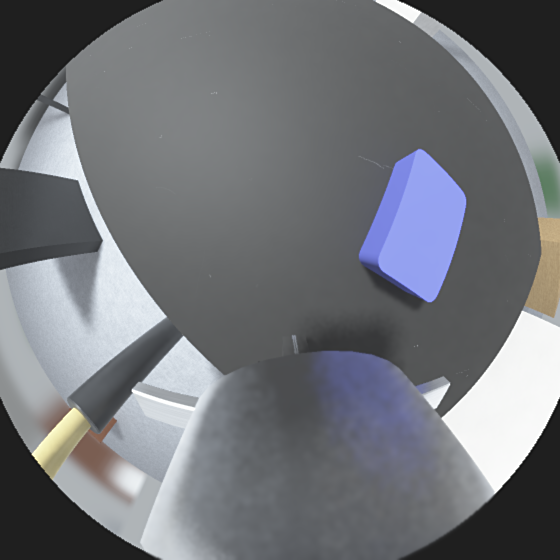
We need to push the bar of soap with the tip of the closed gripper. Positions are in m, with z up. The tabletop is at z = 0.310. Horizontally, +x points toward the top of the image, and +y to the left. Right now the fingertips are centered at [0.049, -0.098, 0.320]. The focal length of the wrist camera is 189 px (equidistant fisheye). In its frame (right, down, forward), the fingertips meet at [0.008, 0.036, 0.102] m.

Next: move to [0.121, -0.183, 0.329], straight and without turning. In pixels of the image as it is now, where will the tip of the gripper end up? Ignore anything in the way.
[437, 224]

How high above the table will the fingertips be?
0.019 m

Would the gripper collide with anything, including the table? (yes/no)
yes

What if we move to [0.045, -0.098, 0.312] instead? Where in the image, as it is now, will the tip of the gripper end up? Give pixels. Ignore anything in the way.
[292, 342]
